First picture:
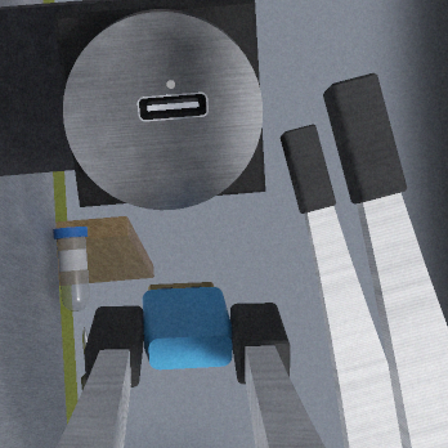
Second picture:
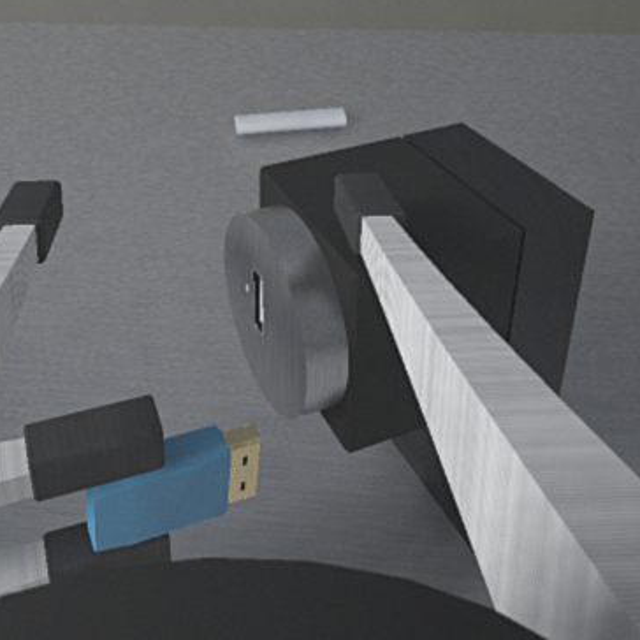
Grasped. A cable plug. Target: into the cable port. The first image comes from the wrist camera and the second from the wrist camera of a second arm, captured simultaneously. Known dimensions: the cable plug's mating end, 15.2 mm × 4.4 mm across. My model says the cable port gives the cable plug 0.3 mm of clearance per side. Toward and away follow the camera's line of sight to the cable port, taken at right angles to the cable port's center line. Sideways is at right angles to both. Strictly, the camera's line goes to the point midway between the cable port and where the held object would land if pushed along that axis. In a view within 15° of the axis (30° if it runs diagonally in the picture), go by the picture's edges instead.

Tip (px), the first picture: (181, 291)
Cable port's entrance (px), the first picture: (173, 106)
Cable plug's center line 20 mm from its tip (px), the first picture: (187, 329)
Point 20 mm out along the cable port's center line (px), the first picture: (172, 123)
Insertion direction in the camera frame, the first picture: [-0.05, -0.33, 0.94]
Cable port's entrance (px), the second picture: (258, 301)
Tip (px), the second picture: (254, 459)
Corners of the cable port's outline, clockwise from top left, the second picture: (253, 267), (262, 279), (262, 335), (254, 322)
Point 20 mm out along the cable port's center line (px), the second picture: (175, 324)
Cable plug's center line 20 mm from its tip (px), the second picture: (149, 490)
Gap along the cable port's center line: 17.9 mm
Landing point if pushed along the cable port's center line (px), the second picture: (340, 430)
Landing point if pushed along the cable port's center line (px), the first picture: (180, 263)

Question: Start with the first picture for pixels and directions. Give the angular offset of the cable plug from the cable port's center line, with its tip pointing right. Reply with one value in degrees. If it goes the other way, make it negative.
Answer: -3.2

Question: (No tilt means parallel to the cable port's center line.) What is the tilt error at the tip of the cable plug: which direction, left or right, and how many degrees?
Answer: Left, 3.2°

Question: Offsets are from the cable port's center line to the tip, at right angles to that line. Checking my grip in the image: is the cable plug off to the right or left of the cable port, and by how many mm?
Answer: Right, 1.7 mm

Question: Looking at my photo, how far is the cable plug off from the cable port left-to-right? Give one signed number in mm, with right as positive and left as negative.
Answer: +1.7 mm

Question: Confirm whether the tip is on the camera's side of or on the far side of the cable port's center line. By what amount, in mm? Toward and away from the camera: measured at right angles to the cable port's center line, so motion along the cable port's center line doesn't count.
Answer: 39.6 mm to the far side

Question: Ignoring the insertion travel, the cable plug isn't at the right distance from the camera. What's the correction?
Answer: Bring it closer to the camera.

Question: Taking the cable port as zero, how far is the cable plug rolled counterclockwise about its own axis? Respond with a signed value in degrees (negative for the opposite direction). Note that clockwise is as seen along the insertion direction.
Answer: -3.9

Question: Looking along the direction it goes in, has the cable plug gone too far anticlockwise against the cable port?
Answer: No

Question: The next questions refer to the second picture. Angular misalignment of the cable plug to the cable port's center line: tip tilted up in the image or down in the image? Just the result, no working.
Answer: Down

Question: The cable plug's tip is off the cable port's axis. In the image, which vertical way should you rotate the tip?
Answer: Up
